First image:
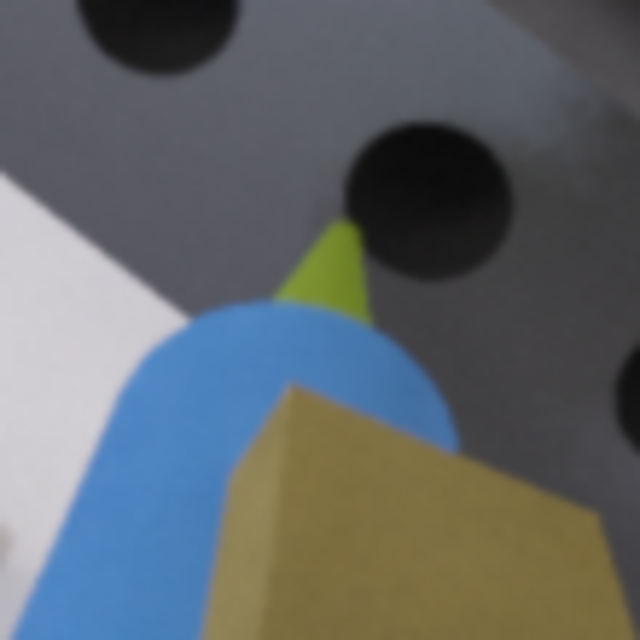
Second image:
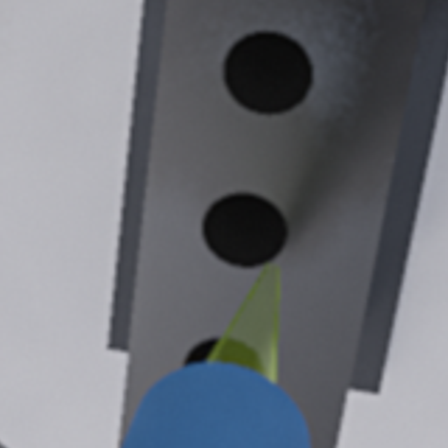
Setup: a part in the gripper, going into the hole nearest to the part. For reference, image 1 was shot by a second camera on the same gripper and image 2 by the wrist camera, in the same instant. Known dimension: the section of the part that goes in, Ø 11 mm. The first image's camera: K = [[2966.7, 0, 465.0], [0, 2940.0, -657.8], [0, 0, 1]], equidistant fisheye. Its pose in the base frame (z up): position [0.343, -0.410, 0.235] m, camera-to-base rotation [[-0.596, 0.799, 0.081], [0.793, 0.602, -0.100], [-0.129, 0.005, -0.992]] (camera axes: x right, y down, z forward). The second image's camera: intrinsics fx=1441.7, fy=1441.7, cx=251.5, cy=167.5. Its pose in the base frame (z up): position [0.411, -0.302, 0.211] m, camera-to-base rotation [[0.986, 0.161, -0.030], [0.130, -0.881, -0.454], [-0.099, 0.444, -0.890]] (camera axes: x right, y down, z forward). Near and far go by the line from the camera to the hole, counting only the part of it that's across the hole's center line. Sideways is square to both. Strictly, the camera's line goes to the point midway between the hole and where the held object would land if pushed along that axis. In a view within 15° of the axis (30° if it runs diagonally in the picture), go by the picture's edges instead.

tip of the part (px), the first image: (341,237)
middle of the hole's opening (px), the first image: (428,201)
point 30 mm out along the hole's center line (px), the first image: (353,350)
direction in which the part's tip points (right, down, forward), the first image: [0.04, 0.00, 1.00]
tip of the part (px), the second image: (271,271)
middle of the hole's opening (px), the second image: (244,230)
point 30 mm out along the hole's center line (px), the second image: (217,358)
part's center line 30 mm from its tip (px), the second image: (236,388)
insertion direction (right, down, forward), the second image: [0.10, -0.44, 0.89]
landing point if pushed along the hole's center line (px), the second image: (274,256)
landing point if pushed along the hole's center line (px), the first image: (351,221)
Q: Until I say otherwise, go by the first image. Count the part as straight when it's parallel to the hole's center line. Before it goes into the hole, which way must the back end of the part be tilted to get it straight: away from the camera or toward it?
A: The back end must be tilted 2.4° away from the camera.
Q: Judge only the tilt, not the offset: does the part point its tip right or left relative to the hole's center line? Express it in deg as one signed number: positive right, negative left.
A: -4.6
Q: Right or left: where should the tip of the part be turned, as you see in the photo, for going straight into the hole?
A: right
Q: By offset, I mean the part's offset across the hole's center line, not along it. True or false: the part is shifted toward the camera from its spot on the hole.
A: False
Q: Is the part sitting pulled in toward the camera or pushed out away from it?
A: Pushed out away from the camera, 4 mm.
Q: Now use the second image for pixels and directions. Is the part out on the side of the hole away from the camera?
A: Yes
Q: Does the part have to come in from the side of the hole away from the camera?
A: Yes
